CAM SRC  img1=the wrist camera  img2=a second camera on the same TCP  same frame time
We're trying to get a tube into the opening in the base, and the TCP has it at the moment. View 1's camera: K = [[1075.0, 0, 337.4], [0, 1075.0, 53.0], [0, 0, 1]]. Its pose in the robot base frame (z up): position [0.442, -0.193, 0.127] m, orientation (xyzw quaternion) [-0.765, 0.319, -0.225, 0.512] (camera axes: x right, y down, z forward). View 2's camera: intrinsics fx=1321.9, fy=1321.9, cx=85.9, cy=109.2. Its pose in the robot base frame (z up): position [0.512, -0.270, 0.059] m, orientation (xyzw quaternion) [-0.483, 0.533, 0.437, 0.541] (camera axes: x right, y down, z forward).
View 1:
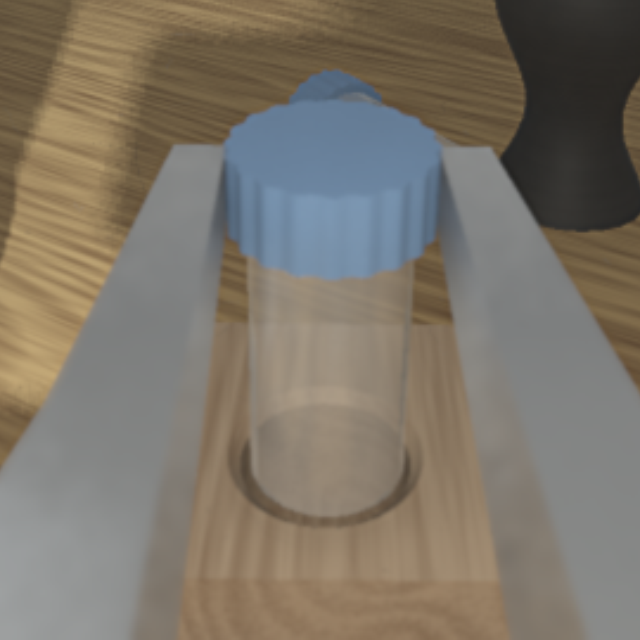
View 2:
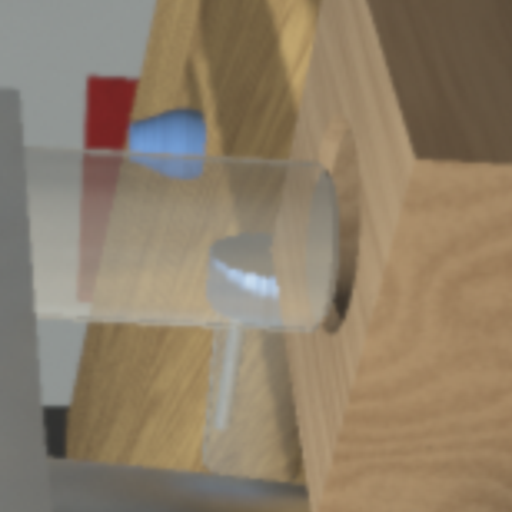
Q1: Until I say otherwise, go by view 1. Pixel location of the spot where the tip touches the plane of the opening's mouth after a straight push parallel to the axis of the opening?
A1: (327, 476)
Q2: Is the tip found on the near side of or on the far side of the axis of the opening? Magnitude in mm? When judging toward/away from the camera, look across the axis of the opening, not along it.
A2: Near side, 5 mm
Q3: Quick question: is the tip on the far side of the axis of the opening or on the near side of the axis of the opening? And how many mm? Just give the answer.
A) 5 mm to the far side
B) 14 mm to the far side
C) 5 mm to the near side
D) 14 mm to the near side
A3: C
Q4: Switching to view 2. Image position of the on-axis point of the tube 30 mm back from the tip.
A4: (64, 233)
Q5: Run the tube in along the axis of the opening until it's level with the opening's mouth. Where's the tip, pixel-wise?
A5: (339, 247)
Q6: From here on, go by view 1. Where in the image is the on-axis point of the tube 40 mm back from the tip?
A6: (332, 192)
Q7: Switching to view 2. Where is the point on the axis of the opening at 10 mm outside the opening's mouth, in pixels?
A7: (250, 218)
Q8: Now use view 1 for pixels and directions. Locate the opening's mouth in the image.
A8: (325, 451)
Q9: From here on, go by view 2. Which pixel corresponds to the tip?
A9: (322, 246)
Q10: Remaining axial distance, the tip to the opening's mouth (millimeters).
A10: 2 mm
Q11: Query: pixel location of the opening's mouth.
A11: (333, 223)
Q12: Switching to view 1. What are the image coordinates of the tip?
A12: (327, 463)
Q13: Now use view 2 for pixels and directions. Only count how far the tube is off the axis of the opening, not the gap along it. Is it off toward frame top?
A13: No
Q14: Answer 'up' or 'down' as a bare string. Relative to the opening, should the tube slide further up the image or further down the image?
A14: up
